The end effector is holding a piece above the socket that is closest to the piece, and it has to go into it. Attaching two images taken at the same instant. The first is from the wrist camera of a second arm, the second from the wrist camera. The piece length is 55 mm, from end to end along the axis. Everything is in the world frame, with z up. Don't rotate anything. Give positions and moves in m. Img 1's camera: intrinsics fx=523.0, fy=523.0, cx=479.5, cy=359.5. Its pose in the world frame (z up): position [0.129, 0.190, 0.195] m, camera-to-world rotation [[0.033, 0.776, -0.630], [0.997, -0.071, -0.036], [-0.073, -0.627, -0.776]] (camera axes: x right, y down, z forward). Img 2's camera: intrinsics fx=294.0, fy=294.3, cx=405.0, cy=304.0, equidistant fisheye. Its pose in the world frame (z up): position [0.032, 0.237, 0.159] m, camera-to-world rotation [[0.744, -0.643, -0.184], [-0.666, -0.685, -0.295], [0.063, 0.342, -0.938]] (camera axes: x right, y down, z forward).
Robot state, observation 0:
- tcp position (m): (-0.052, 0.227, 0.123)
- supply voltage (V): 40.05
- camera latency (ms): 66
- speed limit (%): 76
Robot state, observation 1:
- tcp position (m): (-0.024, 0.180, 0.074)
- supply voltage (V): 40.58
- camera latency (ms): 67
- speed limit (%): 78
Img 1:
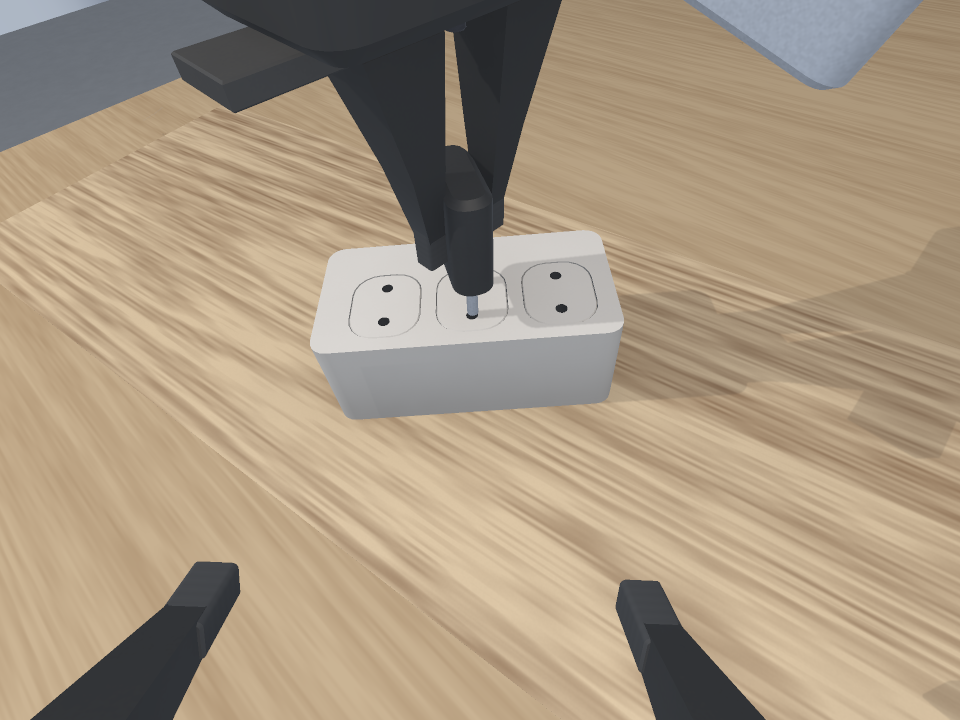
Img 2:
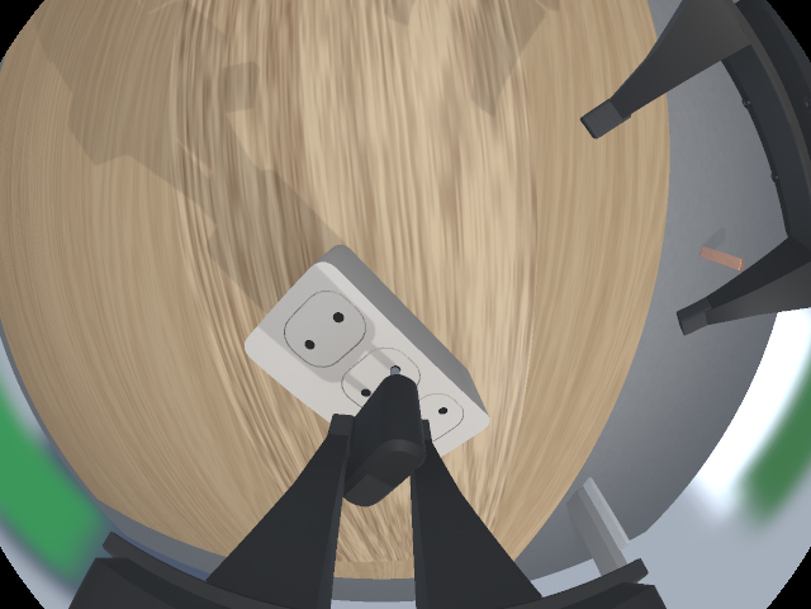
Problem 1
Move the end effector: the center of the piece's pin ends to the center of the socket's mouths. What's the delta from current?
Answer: (0.000, 0.002, -0.002)
